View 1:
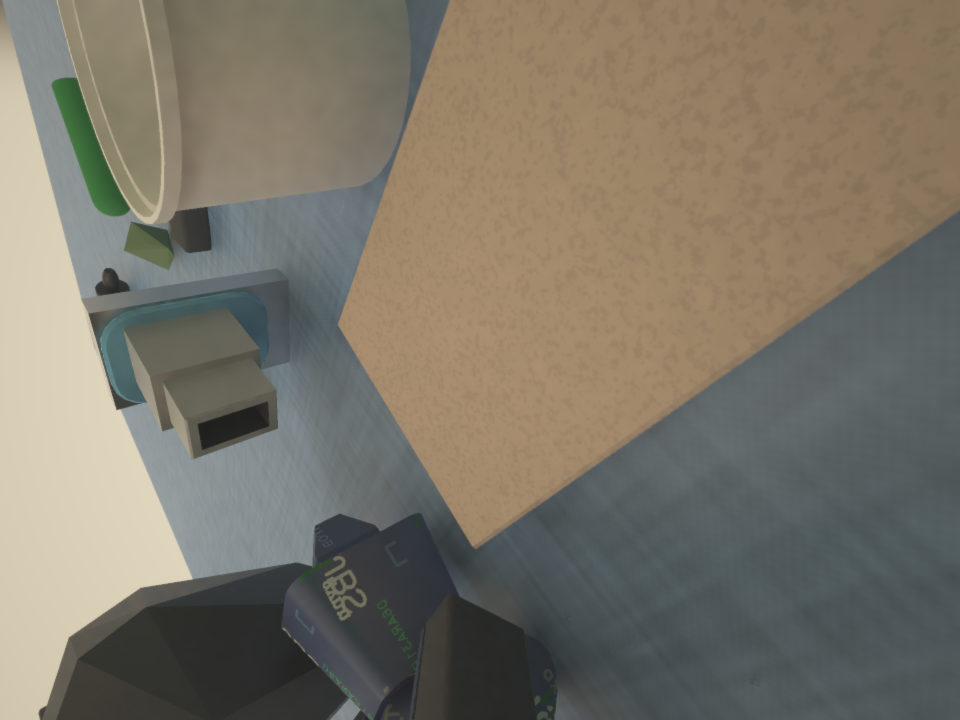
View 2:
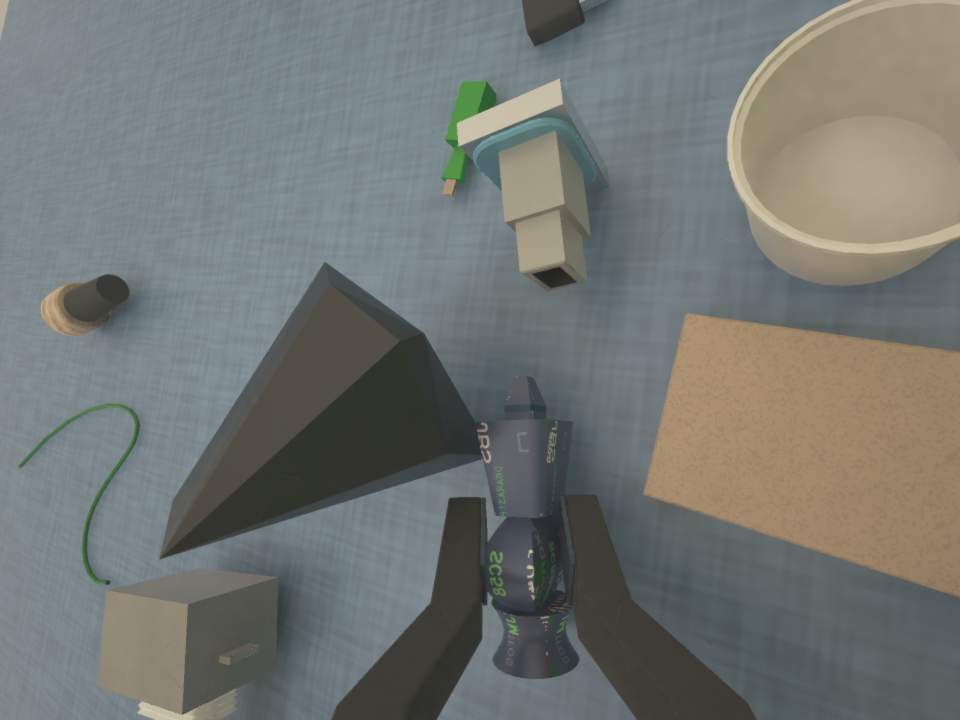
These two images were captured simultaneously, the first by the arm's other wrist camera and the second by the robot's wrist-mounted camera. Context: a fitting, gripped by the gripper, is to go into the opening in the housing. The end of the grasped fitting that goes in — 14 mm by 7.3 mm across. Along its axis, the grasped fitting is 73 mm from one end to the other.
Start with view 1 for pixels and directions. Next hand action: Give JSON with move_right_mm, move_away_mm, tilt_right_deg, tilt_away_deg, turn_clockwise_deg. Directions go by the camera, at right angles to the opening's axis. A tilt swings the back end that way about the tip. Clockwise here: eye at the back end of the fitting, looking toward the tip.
{"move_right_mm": -4.0, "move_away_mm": -17.0, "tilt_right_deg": 1, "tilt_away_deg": -3, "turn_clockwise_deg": -4}
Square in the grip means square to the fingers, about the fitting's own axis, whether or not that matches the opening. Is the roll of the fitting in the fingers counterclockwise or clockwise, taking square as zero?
Counterclockwise
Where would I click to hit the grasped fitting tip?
[326, 523]
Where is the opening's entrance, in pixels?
[235, 425]
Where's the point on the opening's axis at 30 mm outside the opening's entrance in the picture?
[301, 525]
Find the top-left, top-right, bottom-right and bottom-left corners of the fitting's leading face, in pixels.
[315, 525], [339, 513], [337, 521], [313, 533]
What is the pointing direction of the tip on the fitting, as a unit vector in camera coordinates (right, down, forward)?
[-0.65, -0.59, 0.49]
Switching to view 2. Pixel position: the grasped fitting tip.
[524, 377]
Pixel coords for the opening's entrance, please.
[555, 278]
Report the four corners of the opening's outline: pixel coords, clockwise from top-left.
[531, 273], [559, 266], [577, 282], [550, 288]
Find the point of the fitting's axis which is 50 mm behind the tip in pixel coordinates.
[532, 564]
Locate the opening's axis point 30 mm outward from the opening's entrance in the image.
[567, 392]
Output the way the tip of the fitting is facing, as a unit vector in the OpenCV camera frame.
[-0.02, -0.99, 0.16]
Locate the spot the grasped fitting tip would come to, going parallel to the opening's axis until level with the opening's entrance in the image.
[517, 298]
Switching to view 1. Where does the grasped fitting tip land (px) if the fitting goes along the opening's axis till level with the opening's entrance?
[279, 455]
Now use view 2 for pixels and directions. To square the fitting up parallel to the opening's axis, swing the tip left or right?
Left
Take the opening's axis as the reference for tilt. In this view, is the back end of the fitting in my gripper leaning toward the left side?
Yes
